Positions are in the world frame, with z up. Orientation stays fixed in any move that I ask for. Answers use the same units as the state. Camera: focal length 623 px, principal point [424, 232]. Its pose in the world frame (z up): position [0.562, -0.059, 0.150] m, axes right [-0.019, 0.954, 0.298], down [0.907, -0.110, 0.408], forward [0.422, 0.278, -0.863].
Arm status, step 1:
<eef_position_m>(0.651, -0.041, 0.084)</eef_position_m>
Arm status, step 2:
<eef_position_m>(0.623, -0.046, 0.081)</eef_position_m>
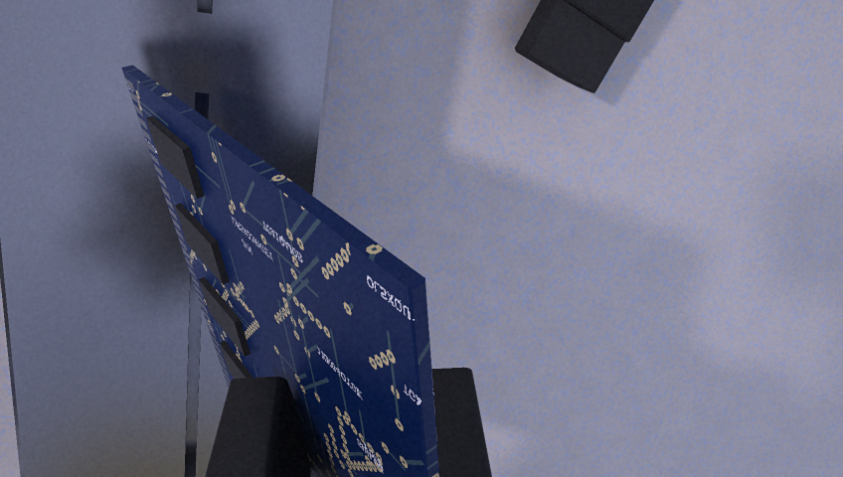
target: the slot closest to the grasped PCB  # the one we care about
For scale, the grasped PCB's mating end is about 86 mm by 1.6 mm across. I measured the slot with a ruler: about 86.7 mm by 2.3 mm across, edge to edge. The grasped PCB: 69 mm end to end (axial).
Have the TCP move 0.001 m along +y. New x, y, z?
(0.623, -0.045, 0.081)
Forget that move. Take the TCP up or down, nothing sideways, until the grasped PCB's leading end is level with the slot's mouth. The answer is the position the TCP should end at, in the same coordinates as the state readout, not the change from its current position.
(0.623, -0.046, 0.074)
